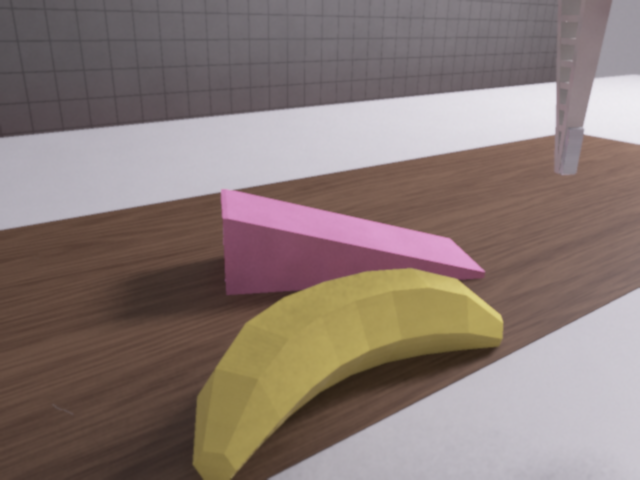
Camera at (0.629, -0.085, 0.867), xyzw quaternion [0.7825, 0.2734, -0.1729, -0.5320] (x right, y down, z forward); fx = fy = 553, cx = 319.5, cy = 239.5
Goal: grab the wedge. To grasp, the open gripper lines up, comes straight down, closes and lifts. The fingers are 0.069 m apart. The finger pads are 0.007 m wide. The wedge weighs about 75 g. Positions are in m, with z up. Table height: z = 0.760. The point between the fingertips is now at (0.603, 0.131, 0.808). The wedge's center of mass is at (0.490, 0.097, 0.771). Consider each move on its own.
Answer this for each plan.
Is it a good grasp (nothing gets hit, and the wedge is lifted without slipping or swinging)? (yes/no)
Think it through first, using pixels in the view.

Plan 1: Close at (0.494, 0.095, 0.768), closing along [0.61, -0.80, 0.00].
Open fingertips: (323, 292) and (323, 229)
Their height above the table: 0.008 m
Way in: clear.
The fingers overlap it by 0.016 m from their tips.
Width at the pads: 0.041 m
Once gripped, the pads press on it about 10° from head-on.
Weight: about 75 g
Center of mass: (316, 245), 0.003 m horizontally from the middle of where it's gripped
The pads can hold that.
Answer: yes

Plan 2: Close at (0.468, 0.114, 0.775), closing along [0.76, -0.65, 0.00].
Open fingertips: (293, 197) and (318, 244)
Their height above the table: 0.015 m
Way in: a finger hits the wedge at (312, 227).
Answer: no

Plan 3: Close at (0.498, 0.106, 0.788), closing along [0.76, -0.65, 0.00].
Open fingertips: (328, 188) and (367, 239)
Their height above the table: 0.028 m
Way in: clear.
Between the pads: nothing. They close 0.007 m short of it.
Answer: no

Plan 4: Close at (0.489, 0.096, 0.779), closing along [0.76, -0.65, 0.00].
Open fingertips: (302, 204) and (333, 260)
Their height above the table: 0.019 m
Way in: clear.
The fingers overlap it by 0.004 m from their tips.
Width at the pads: 0.039 m
Once gripped, the pads press on it head-on.
Weight: about 75 g
Center of mass: (316, 245), 0.001 m horizontally from the middle of where it's gripped
The pads can hold that.
Answer: yes

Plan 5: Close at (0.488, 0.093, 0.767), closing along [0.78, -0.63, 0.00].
Open fingertips: (294, 228) and (327, 290)
Their height above the table: 0.007 m
Way in: clear.
The fingers overlap it by 0.018 m from their tips.
Width at the pads: 0.039 m
Once gripped, the pads press on it head-on.
Weight: about 75 g
Center of mass: (316, 245), 0.004 m horizontally from the middle of where it's gripped
The pads can hold that.
Answer: yes
